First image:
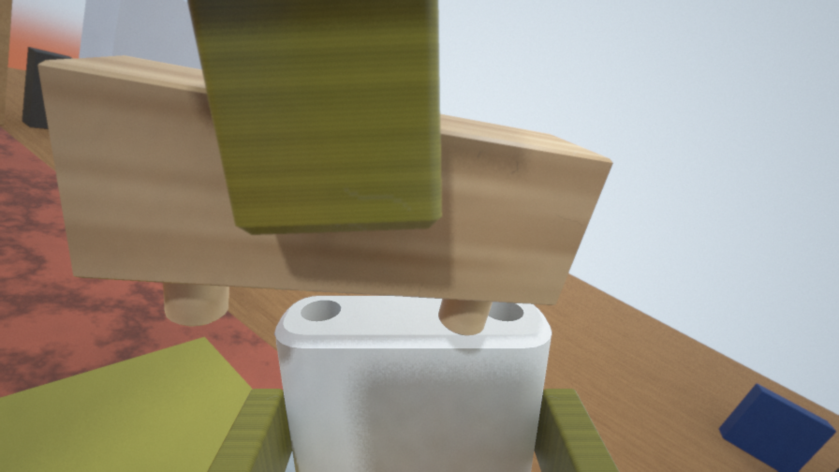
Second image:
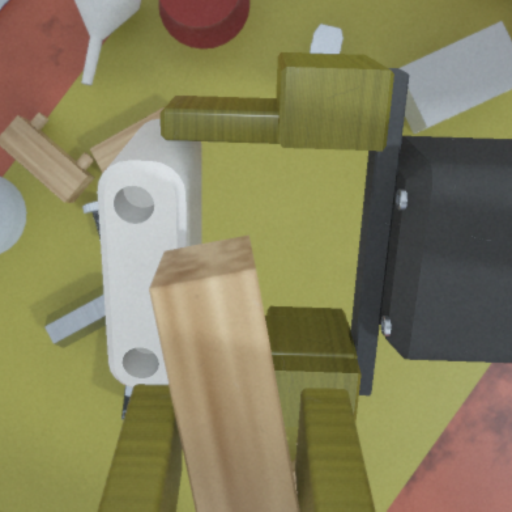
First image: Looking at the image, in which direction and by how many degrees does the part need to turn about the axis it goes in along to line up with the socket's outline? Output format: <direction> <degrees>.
clockwise 11
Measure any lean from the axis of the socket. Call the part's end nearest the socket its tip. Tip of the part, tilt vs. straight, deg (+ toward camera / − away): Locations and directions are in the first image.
-4°
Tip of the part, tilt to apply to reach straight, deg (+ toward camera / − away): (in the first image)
4°
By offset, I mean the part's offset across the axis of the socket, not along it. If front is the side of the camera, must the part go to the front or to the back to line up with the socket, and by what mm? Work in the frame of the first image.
To the back, 20.8 mm.
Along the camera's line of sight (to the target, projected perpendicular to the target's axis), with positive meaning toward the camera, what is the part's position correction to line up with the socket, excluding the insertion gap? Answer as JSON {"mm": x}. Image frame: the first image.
{"mm": -20.8}
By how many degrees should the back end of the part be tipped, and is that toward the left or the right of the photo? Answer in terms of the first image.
11°, toward the left.
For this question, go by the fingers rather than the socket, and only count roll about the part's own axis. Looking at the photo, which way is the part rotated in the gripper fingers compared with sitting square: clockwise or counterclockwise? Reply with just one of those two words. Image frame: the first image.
counterclockwise
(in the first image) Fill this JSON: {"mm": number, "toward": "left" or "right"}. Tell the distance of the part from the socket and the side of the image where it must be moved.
{"mm": 12.8, "toward": "right"}
